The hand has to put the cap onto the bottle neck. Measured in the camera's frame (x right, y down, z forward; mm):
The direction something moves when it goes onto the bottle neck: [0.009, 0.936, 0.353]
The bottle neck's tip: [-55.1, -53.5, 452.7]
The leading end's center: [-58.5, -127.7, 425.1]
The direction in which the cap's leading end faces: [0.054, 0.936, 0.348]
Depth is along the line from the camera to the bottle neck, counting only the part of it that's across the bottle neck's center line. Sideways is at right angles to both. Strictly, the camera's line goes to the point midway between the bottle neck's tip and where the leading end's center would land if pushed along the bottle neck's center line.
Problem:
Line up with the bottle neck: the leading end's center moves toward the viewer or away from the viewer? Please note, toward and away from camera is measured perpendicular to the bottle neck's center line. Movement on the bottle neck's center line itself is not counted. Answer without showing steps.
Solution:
Toward
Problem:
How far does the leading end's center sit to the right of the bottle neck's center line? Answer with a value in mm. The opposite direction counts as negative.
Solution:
-2.6
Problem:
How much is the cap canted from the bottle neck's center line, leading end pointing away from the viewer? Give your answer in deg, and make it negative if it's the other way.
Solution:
-1
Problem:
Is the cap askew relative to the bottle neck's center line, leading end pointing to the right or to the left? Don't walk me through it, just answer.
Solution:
Right
